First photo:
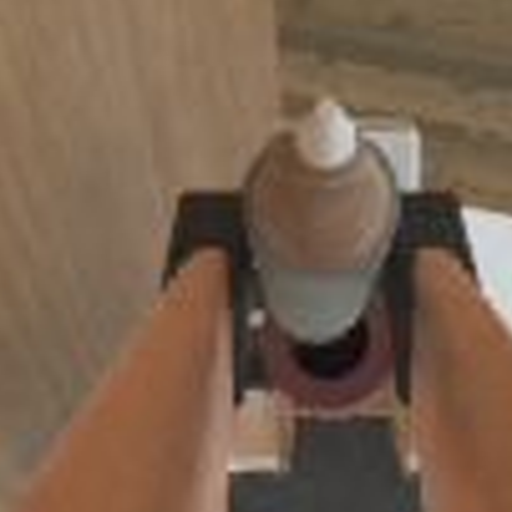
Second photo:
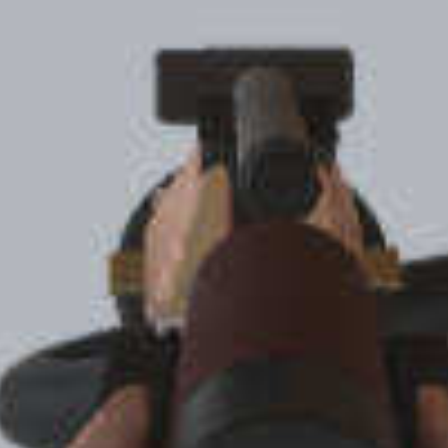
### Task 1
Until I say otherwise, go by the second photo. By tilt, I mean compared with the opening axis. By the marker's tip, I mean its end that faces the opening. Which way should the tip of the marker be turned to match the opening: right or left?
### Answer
Left
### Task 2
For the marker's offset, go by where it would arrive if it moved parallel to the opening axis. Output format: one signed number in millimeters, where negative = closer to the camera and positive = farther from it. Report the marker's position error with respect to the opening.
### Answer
-2
